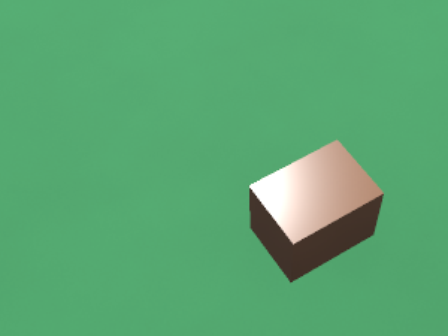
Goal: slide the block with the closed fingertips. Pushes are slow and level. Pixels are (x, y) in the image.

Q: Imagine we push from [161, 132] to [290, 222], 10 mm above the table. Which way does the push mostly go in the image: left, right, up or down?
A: right

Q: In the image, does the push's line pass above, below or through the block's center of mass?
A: Below it

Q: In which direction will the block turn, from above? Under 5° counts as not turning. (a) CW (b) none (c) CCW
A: c
